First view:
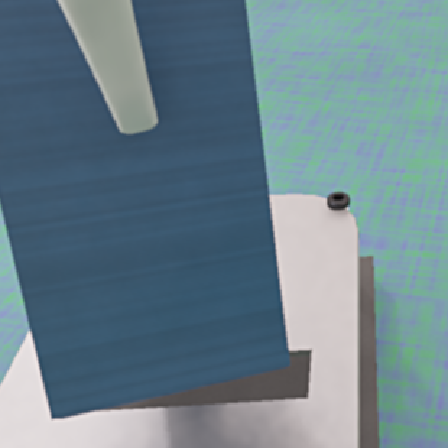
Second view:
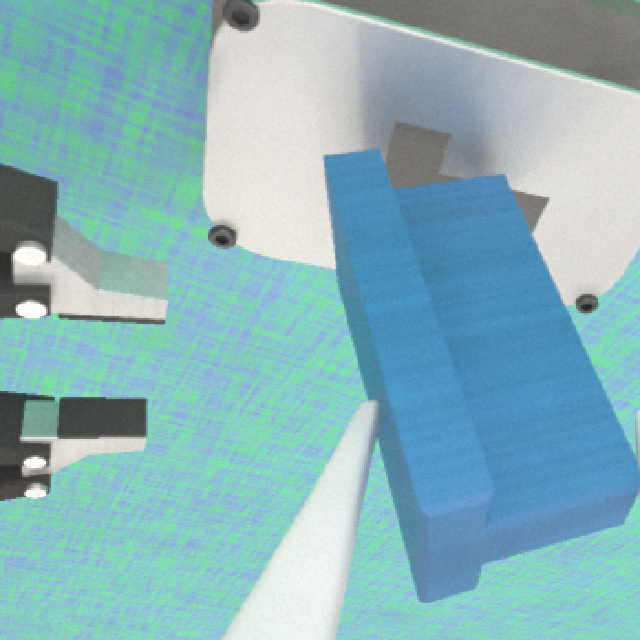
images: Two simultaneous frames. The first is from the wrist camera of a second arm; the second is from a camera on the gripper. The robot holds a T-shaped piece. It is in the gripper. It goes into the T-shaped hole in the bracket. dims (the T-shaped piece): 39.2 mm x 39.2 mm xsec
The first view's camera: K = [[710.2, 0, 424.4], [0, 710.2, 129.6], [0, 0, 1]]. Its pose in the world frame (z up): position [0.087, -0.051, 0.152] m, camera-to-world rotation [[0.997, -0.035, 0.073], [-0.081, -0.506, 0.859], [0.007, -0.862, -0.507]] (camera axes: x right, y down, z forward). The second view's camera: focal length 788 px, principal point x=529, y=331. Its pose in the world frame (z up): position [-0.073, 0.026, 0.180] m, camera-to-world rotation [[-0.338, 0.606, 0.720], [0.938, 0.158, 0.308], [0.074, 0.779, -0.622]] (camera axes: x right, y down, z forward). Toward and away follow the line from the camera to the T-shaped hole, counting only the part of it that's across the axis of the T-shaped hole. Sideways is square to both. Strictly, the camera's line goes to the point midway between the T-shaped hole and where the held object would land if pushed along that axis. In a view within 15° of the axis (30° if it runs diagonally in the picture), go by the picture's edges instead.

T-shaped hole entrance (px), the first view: x=221, y=327

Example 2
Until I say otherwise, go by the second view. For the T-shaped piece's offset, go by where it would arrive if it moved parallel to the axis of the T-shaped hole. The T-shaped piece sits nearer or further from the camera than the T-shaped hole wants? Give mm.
Nearer, 8 mm.
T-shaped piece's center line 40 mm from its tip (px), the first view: x=145, y=145

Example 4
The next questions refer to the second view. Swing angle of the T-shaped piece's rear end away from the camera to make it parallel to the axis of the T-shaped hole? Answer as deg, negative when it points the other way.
-1

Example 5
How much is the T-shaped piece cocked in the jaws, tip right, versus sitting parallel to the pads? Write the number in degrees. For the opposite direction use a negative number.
-21
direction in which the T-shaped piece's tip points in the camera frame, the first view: [0.05, 0.96, 0.28]
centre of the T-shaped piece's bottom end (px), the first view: x=178, y=338
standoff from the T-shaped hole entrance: 10 mm
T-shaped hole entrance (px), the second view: x=460, y=206
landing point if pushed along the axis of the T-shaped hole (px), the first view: x=186, y=371
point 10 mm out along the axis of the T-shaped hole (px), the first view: x=214, y=293

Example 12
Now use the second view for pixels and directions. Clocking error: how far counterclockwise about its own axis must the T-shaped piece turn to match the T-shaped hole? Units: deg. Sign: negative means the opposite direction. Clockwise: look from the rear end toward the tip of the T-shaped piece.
-14

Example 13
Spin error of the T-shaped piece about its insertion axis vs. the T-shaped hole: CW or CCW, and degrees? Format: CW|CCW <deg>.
CCW 14
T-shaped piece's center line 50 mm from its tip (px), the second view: x=480, y=386
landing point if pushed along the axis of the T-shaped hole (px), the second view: x=418, y=181

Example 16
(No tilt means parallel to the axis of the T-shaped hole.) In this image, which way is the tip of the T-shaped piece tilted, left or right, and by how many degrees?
Left, 15 degrees

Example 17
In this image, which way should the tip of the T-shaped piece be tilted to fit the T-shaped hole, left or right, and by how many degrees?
Right, 15 degrees
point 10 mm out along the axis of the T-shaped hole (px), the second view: x=460, y=235

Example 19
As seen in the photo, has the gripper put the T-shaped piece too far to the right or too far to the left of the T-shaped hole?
It has put it too far to the left.

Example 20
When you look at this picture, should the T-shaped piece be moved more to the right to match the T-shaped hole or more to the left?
right
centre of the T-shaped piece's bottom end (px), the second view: x=417, y=209

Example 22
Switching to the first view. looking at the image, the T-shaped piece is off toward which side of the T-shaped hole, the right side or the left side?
the left side

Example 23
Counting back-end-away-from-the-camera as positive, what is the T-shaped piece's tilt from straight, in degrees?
15 degrees

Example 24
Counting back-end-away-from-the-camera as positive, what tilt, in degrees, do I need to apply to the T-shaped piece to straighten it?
-15 degrees
